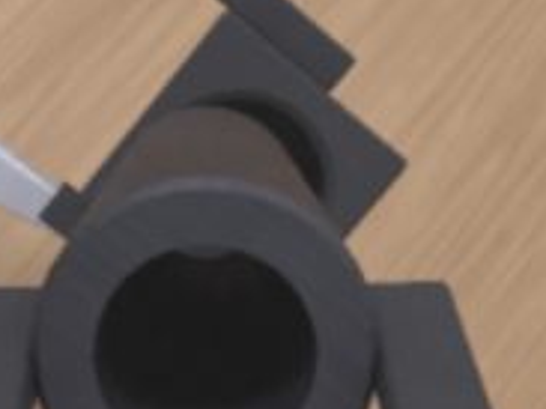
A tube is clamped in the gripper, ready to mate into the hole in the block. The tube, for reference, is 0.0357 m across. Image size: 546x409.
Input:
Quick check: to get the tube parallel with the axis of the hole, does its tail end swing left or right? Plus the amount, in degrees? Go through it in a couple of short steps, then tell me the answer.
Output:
Tip at (206, 200)
50 mm back along its center line: (206, 239)
If it were straight, that would be at (206, 239)
The difference has a component of 0.0 px left
At about 6.38 px/mm, that's 0.0 / 6.38 = 0.0 mm
Its tail end leans asin(0.0 / 50) = 0° that way
Final answer: 0 degrees

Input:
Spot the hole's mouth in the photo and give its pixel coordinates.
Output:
(239, 187)

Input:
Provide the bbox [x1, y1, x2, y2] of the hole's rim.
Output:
[153, 99, 325, 272]

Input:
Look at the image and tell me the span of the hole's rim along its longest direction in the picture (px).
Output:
173

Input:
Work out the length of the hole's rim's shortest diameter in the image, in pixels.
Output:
171

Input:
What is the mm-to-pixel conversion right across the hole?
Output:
4.7

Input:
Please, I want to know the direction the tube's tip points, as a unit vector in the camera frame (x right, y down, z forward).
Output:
[-0.02, -0.23, 0.97]

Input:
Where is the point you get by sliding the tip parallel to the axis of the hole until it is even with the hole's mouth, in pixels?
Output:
(206, 186)

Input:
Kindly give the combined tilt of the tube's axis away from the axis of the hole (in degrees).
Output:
0
